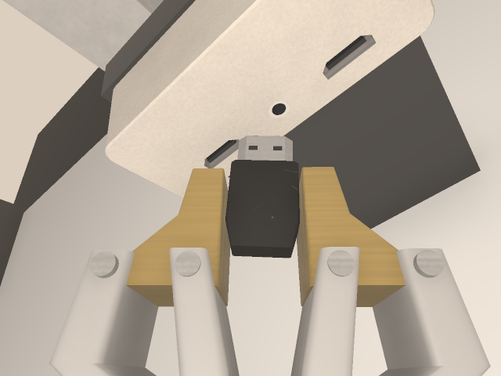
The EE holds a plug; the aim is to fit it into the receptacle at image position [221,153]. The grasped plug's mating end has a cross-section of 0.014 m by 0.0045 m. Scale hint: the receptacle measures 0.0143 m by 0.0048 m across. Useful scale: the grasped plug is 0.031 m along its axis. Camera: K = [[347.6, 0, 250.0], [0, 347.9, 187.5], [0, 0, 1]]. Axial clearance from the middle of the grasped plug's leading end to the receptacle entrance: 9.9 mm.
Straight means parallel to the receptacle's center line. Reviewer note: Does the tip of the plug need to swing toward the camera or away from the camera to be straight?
The tip needs to swing 6° away from the camera.

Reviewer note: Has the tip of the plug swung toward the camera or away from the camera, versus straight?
The tip has swung 6° toward the camera.

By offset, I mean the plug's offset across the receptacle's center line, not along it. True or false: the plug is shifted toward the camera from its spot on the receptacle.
True

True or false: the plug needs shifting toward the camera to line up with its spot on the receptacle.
False

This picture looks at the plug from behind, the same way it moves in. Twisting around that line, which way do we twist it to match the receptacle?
Counterclockwise.

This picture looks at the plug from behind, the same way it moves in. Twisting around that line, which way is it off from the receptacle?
Clockwise.

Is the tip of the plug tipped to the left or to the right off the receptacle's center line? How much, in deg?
14 degrees right

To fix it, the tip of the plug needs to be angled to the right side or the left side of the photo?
It needs to be angled to the left side.

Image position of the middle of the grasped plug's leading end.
(265, 140)

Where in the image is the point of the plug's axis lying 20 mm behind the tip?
(263, 206)

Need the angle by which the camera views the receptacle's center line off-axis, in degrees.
44

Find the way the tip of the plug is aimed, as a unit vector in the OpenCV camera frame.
[0.05, -0.84, 0.54]

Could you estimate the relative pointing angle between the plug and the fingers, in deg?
5

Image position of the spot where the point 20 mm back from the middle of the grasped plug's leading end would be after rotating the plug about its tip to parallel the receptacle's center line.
(284, 199)

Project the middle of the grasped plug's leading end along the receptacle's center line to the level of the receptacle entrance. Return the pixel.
(258, 117)
